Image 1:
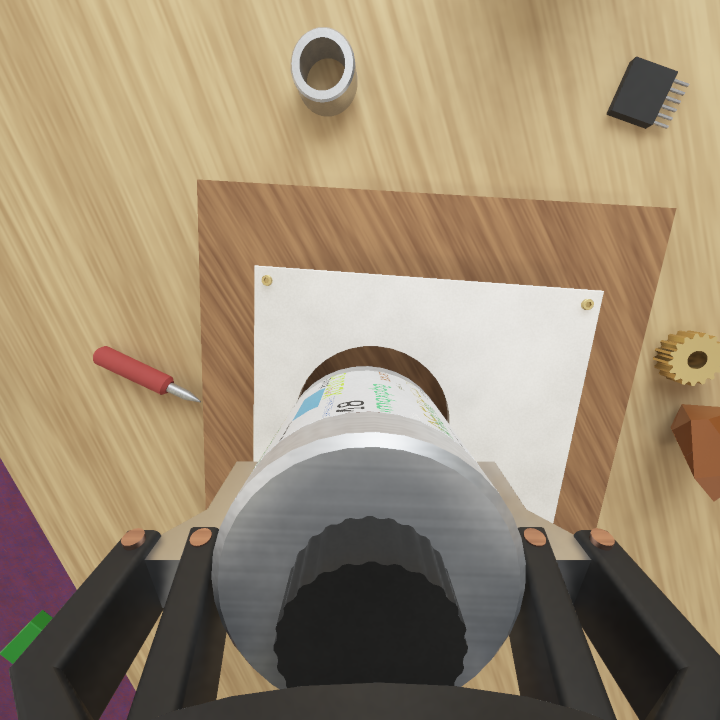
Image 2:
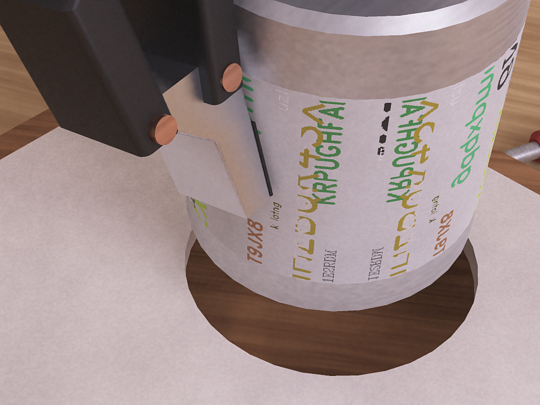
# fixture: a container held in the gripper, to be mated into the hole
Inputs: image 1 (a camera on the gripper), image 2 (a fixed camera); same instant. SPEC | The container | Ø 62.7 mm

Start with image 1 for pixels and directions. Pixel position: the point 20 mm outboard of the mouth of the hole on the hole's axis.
[369, 441]
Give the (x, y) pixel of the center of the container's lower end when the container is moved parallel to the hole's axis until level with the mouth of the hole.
[366, 428]
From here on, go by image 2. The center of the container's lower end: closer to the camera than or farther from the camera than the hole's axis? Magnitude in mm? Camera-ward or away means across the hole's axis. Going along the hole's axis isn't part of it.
farther, 4 mm
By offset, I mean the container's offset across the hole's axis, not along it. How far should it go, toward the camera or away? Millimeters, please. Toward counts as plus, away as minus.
+4 mm
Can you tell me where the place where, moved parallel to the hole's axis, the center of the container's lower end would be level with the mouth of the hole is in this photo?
[325, 246]
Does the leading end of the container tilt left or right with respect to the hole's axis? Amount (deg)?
left, 1 degree
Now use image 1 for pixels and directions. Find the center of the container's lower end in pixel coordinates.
[364, 443]
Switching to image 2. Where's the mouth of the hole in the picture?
[330, 258]
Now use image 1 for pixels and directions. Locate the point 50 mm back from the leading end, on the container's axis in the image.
[366, 518]
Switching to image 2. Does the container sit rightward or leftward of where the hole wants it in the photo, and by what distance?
Leftward, 2 mm
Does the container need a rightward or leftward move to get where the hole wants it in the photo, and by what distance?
Rightward, 2 mm
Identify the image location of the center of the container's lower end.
[328, 200]
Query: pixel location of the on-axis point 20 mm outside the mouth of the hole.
[336, 193]
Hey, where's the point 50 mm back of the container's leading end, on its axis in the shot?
[346, 19]
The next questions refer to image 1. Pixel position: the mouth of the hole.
[371, 421]
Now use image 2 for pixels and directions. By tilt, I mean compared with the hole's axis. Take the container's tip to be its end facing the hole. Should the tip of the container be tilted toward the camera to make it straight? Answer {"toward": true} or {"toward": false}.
{"toward": true}
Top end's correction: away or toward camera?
away
